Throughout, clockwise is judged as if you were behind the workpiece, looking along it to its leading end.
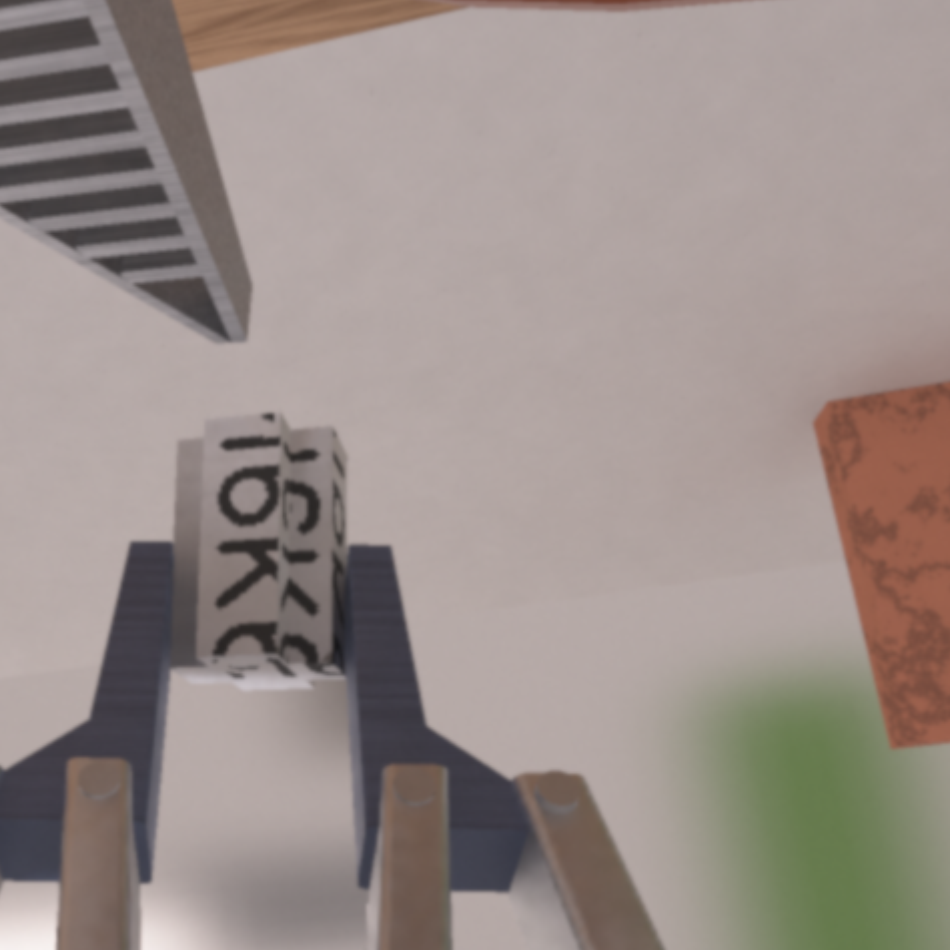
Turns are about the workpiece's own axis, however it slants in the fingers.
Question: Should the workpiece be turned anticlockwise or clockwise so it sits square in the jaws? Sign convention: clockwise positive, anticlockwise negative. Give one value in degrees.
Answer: +15.0

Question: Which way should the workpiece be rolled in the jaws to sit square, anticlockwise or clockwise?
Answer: Clockwise
